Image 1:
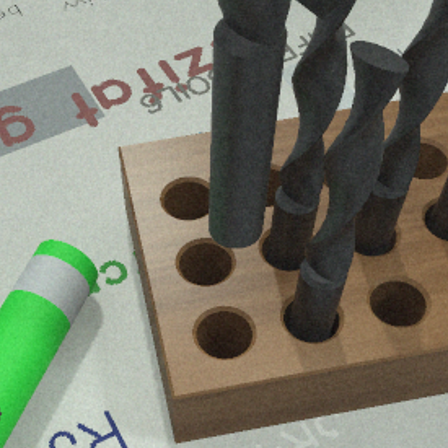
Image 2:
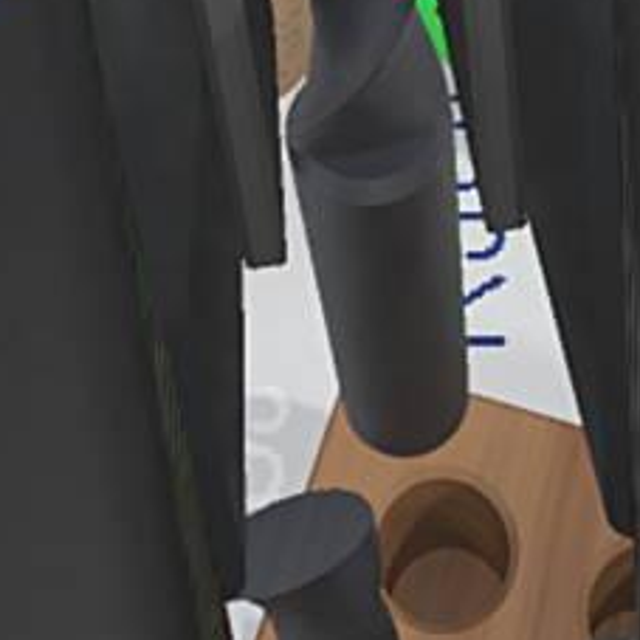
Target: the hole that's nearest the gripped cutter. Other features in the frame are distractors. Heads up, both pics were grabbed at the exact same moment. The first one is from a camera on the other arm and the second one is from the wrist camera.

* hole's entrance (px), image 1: (224, 332)
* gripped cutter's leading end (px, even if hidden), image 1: (235, 230)
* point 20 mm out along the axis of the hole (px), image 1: (228, 277)
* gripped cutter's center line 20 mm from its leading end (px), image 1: (241, 144)
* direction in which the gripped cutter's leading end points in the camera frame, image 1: [0.04, 0.46, 0.89]
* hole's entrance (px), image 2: (441, 546)
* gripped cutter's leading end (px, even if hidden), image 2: (406, 395)
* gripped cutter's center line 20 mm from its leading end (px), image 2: (389, 276)
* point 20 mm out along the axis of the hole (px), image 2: (433, 469)
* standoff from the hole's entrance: 35.5 mm
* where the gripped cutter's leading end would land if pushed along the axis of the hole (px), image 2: (426, 546)
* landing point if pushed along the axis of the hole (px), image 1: (227, 337)
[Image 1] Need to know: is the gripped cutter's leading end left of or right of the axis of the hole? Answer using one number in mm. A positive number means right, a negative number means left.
0.7
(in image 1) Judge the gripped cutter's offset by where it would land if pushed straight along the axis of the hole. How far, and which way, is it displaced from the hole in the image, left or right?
0.7 mm right
